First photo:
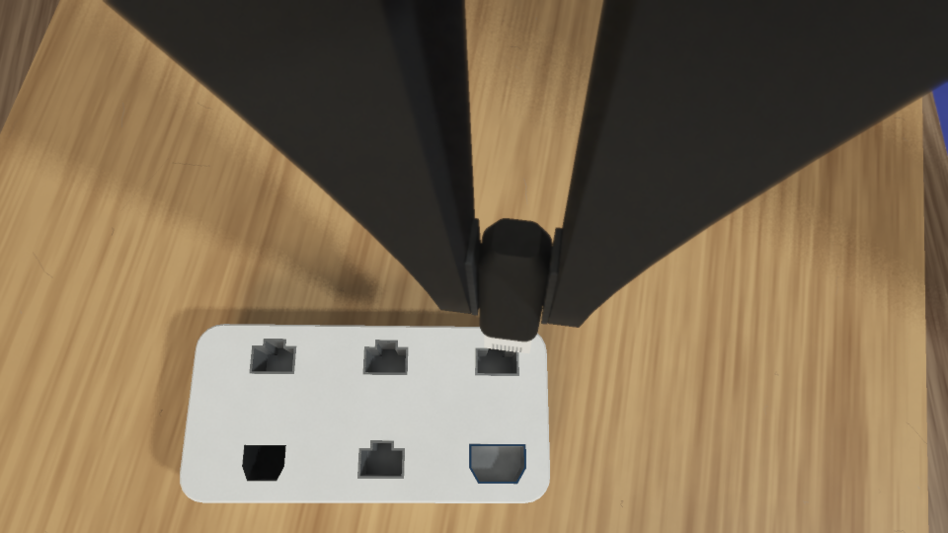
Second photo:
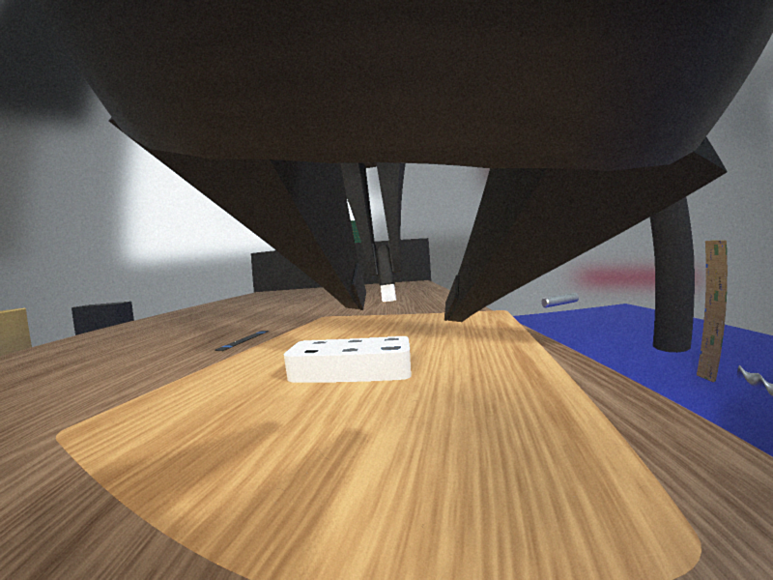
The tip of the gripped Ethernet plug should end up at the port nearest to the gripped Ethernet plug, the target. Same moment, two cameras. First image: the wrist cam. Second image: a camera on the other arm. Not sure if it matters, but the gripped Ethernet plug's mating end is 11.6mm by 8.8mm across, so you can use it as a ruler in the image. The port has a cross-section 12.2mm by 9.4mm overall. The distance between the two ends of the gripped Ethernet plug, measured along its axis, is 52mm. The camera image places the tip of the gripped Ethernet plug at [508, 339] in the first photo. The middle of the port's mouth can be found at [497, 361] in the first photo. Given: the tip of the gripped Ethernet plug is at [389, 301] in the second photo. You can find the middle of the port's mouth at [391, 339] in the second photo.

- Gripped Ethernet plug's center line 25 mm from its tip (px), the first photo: [511, 298]
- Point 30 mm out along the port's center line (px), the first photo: [505, 346]
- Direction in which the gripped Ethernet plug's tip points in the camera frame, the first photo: [0.02, 0.46, 0.89]
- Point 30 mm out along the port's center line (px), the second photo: [389, 307]
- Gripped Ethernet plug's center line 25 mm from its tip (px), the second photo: [386, 274]
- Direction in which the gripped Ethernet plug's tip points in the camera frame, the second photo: [0.11, 0.99, -0.11]
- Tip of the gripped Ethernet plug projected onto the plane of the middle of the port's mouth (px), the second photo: [391, 339]
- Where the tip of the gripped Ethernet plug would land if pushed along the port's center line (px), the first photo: [498, 358]
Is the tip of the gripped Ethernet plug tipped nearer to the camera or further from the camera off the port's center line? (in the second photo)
Nearer
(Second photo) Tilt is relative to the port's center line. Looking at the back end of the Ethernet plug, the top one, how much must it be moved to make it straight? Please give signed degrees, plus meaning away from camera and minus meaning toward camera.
-11°
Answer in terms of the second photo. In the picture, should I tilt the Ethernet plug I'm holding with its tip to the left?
Yes
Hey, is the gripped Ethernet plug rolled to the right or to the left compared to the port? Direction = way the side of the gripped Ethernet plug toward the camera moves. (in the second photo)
Left
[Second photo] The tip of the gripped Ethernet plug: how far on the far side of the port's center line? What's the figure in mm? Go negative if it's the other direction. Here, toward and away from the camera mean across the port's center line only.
+1
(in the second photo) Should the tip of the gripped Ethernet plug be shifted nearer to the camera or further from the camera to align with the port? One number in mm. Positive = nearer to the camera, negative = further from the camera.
+1
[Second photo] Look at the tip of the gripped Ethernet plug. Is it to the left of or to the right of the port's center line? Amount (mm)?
0 mm
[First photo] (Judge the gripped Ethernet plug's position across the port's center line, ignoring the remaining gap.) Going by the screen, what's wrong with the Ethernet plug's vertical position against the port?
It's high
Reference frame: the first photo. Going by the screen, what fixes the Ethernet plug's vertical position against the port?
Bring it lower
